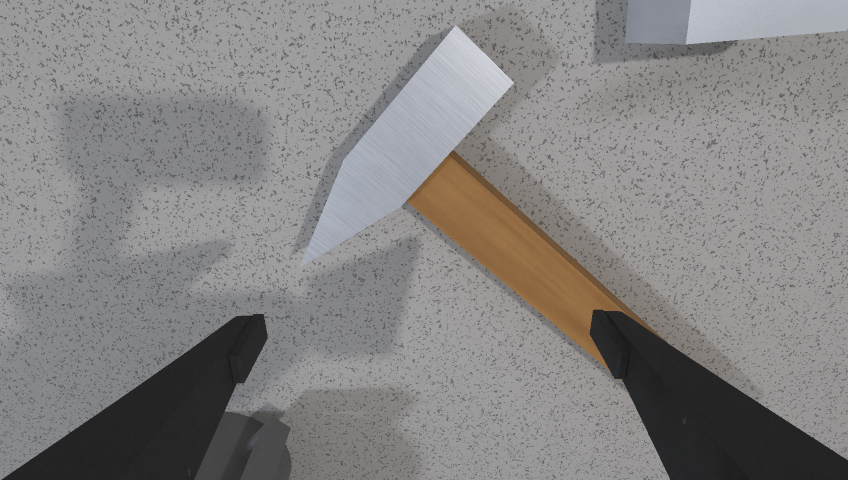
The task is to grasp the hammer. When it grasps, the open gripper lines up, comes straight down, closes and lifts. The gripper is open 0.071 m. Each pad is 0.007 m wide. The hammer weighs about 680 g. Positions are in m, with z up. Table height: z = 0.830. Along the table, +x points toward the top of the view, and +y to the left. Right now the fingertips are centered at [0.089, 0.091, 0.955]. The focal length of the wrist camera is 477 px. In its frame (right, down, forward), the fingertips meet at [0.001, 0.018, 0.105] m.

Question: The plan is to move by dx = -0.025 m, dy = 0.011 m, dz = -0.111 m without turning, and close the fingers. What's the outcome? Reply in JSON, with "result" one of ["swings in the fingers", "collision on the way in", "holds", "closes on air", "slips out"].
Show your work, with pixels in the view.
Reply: Open fingertips: [324, 236] and [481, 234]
Their height above the table: 0.014 m
Way in: a finger hits the hammer at [317, 255].
Answer: {"result": "collision on the way in"}

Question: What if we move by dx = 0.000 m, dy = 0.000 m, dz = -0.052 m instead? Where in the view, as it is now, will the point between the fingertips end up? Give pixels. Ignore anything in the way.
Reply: [426, 233]

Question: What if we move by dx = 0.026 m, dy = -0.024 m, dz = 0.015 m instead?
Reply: [570, 243]

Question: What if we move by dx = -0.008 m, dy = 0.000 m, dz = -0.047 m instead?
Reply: [426, 262]

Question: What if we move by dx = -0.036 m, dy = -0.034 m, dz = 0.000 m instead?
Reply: [564, 445]

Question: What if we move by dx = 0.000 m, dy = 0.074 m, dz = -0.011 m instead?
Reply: [120, 298]

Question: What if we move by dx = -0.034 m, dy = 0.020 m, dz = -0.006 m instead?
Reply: [350, 422]
